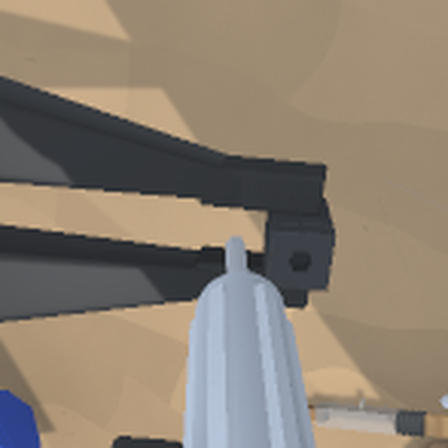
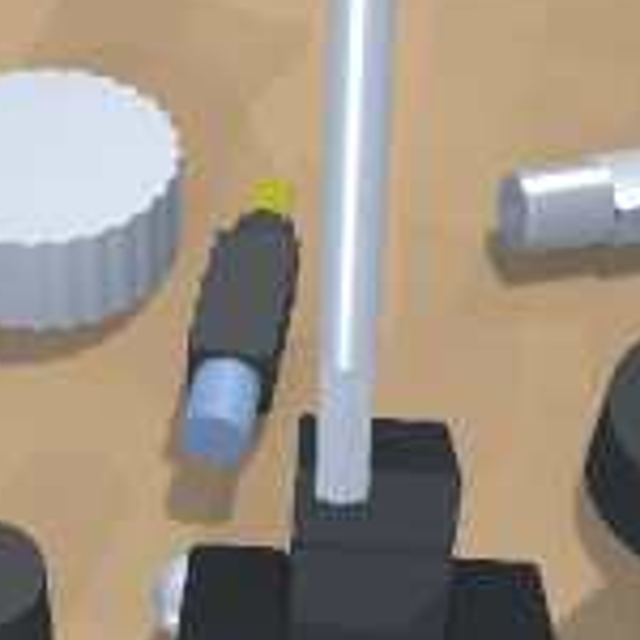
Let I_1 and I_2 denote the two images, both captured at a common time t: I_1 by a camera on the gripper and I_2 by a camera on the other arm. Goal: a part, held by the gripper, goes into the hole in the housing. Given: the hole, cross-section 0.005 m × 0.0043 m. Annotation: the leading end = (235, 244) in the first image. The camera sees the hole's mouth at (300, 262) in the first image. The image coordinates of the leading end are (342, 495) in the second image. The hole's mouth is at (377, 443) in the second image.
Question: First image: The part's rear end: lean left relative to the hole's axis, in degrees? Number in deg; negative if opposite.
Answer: -1
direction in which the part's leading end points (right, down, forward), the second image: [0.01, 0.89, 0.45]
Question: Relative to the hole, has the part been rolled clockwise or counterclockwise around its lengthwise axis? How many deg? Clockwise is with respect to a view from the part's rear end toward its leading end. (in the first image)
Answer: Hard to tell from this view: probably between 21° clockwise and 15° counterclockwise. A closer look or another angle would help.
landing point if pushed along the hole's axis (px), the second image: (341, 507)
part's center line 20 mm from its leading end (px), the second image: (353, 213)
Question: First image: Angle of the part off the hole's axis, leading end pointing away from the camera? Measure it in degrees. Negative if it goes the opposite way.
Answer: 2
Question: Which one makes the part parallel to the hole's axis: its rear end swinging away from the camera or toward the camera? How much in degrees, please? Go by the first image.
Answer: away, 2°
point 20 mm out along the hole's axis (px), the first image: (306, 295)
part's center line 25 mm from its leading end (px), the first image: (237, 280)
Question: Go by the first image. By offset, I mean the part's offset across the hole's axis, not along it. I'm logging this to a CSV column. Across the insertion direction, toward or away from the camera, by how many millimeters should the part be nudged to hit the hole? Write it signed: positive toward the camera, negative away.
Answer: -6.1
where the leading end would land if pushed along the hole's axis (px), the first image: (235, 242)
